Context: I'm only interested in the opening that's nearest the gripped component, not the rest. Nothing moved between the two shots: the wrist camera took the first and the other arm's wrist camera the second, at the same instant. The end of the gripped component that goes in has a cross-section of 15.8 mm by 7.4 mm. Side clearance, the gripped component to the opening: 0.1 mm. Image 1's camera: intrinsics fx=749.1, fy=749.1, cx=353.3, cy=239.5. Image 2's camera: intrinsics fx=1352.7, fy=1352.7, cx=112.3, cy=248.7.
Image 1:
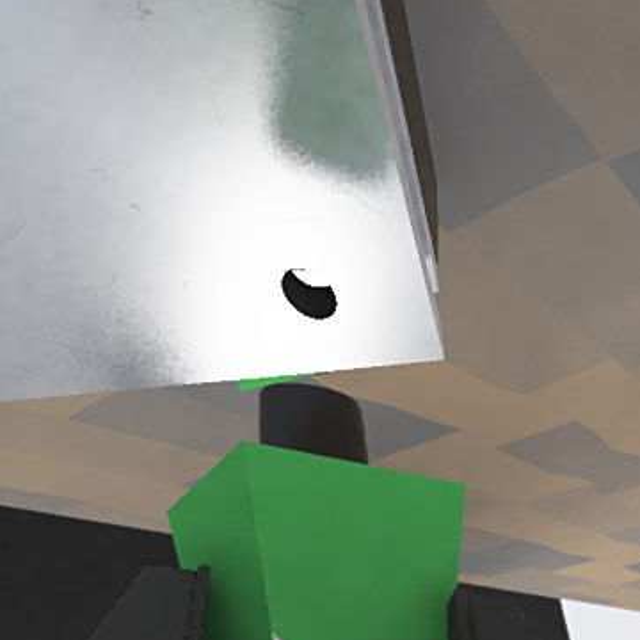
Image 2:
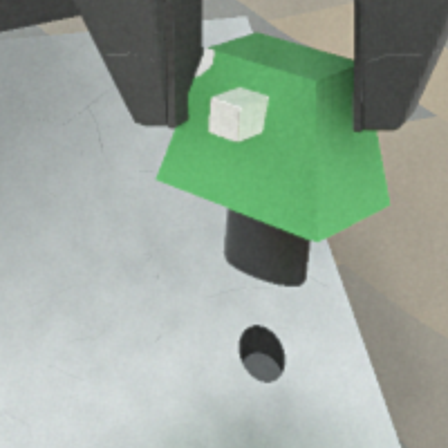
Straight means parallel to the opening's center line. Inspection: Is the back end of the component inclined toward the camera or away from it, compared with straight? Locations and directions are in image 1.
The back end is inclined 8° toward the camera.
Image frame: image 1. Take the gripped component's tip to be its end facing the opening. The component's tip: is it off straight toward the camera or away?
Away, by 8°.
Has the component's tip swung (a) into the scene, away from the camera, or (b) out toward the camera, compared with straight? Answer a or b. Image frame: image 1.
a
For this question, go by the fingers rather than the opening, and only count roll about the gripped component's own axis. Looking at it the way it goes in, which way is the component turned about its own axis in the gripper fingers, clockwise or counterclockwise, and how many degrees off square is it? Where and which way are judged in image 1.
24° clockwise
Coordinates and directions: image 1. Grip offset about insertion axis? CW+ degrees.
+24°
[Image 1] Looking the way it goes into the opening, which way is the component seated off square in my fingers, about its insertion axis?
Clockwise
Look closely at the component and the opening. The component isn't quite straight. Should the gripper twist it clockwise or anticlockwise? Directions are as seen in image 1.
clockwise
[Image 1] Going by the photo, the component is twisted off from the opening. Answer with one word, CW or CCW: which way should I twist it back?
CW
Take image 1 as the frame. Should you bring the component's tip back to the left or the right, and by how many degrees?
The right, 5°
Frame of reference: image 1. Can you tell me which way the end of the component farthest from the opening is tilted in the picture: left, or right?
Right
